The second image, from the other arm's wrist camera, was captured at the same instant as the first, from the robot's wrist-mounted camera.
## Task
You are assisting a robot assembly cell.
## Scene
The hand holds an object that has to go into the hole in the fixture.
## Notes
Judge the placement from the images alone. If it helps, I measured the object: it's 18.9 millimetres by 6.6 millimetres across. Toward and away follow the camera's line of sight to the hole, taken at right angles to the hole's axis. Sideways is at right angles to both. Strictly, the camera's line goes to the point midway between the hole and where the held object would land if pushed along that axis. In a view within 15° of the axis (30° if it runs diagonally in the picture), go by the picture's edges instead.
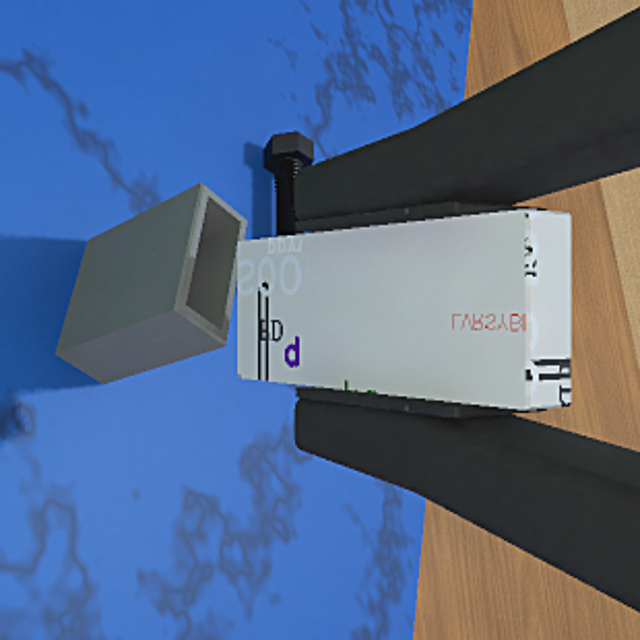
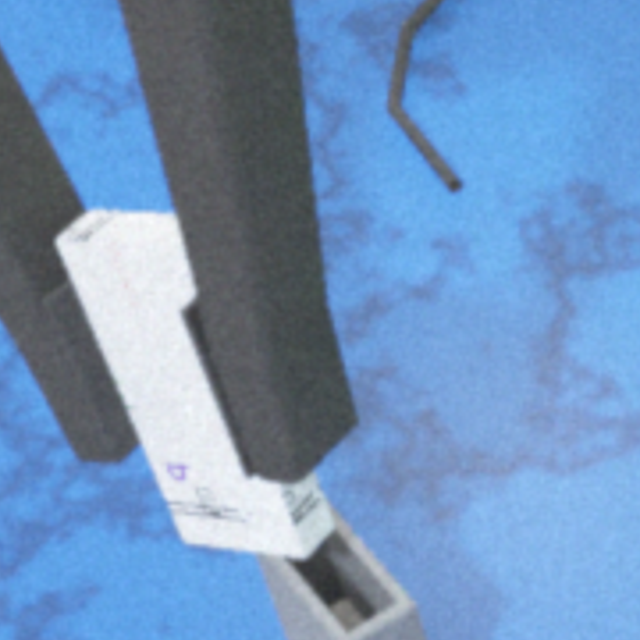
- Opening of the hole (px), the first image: [214, 261]
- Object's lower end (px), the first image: [254, 309]
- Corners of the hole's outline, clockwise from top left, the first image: [208, 195], [241, 222], [221, 330], [185, 304]
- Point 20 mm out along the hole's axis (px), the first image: [331, 213]
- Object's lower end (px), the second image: [260, 535]
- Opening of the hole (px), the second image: [330, 567]
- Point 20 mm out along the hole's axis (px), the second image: [298, 469]
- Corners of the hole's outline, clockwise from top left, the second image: [264, 534], [315, 504], [398, 602], [347, 634]
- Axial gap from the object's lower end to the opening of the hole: 4 mm
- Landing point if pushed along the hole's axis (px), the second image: [267, 555]
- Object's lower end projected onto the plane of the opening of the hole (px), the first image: [231, 317]

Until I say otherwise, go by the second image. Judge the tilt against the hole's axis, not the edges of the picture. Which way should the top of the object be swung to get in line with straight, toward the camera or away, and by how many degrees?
Toward the camera, 20.3°

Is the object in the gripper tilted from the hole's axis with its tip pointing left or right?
Right

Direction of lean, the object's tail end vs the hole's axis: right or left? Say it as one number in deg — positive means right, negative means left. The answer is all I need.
-1.9

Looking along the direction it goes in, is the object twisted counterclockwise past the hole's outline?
Yes.

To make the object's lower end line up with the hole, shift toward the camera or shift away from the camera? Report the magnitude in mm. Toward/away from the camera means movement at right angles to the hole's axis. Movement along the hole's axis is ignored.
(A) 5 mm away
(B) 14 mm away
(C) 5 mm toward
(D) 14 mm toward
C

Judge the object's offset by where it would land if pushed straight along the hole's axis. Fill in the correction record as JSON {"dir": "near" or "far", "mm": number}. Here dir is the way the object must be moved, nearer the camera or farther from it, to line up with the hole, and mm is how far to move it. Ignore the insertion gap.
{"dir": "near", "mm": 5}
